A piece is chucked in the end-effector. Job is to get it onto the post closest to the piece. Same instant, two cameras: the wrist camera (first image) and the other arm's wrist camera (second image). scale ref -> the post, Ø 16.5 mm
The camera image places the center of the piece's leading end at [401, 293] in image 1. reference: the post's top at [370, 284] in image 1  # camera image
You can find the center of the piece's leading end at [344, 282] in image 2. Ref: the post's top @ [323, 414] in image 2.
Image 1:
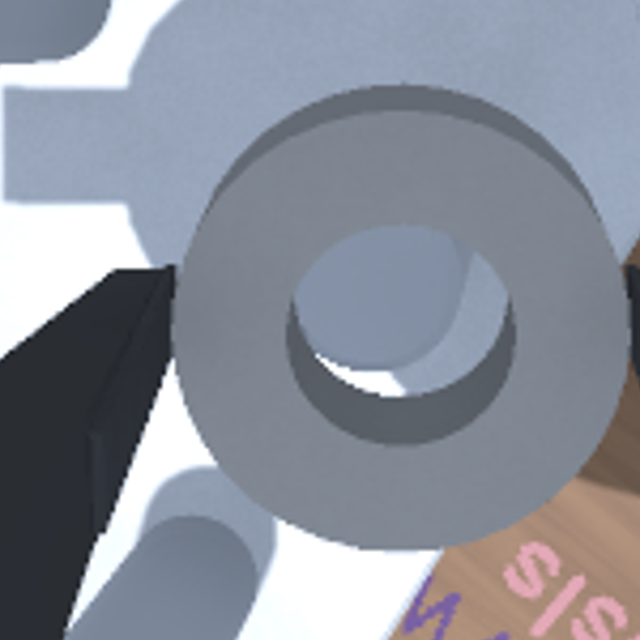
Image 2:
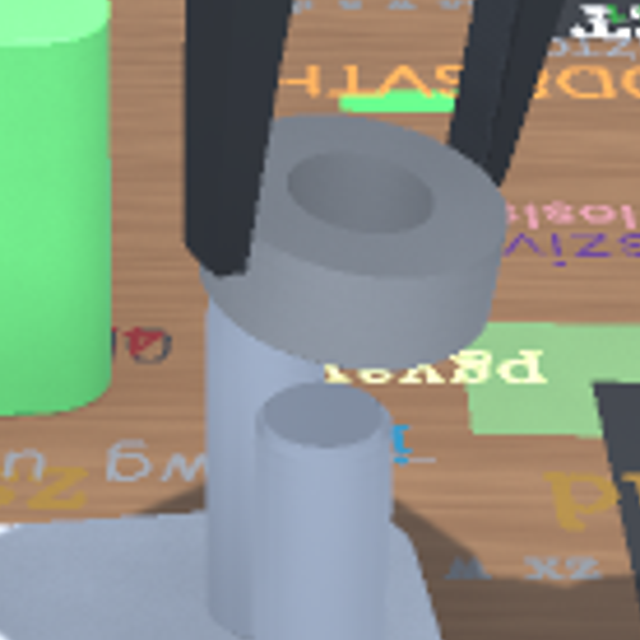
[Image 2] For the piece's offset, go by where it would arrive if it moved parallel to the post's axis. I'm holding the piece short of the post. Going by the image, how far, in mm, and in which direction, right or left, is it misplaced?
2.1 mm, right
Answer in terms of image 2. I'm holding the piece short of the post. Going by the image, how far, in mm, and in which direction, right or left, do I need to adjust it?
2.1 mm, left
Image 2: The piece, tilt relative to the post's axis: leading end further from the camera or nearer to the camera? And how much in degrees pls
4 degrees further
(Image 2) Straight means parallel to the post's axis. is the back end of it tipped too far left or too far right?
right
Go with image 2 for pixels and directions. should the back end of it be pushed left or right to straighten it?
left
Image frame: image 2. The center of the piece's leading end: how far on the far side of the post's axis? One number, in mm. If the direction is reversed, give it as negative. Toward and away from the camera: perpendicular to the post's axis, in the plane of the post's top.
3.4
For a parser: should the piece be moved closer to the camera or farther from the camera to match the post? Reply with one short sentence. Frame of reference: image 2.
It should be moved closer to the camera.
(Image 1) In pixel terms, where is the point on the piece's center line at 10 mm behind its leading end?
[401, 328]
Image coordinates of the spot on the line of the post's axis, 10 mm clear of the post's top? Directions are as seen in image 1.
[360, 299]
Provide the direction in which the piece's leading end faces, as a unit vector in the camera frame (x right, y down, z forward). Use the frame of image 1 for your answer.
[0.00, -0.20, 0.98]
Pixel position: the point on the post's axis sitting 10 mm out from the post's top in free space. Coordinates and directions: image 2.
[325, 338]
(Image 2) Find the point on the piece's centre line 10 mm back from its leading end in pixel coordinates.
[357, 209]
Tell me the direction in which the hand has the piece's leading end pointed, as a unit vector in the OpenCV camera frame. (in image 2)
[-0.15, 0.93, 0.32]
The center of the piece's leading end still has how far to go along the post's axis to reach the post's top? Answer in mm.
15.3 mm
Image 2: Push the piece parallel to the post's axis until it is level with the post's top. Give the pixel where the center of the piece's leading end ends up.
[341, 399]
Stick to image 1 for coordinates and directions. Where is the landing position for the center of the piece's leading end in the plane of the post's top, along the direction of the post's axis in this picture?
[412, 271]
